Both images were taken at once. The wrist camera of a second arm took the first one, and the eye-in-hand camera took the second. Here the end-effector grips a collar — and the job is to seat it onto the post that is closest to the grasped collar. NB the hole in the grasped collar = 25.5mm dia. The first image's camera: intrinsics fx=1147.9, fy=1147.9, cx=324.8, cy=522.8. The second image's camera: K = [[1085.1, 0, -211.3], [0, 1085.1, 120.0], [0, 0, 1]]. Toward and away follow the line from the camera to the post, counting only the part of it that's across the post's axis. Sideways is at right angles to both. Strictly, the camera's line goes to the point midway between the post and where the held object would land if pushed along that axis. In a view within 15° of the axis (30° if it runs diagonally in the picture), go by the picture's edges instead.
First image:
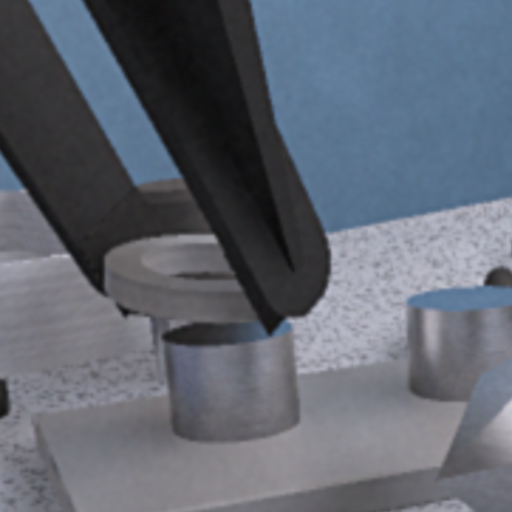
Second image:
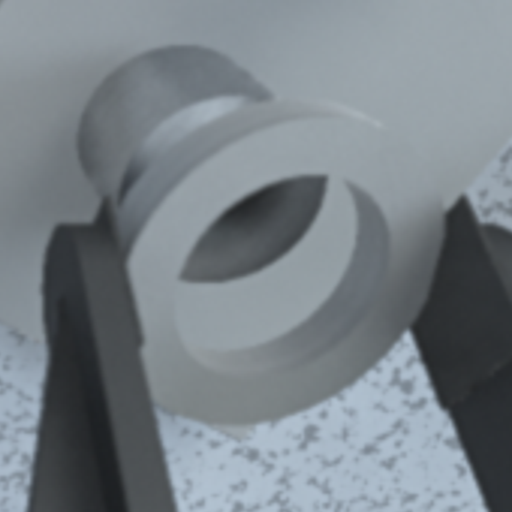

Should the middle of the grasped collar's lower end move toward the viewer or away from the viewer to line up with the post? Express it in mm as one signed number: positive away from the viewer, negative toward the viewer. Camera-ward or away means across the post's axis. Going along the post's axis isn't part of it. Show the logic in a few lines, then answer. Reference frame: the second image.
The second image: leading end at [254, 255], post at [222, 193]
The first image: leading end at [212, 291], post at [227, 331]
Let g be the gap along the axis, d the offset away from the second image's camera, and s the offset to the right in the second image
s ≈ -1.9 mm
In the second image it looks 7.5 mm out along the axis: 0.57 g + 0.82 d + 0.01 s = 7.5
In the first image it looks 7.4 mm out along the axis: 0.98 g - 0.2 d - 0.01 s = 7.4
Solving: g = 8.2 mm, d = 3.4 mm
Final answer: -3.4
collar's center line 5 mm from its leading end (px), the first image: [212, 264]
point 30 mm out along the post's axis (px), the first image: [210, 165]
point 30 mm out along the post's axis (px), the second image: [348, 336]
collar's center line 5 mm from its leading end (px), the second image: [280, 277]
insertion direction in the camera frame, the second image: [-0.02, -0.39, 0.92]
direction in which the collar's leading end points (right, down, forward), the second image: [-0.18, -0.38, 0.91]
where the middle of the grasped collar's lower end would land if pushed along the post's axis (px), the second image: [225, 220]
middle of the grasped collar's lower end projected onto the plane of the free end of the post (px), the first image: [216, 335]
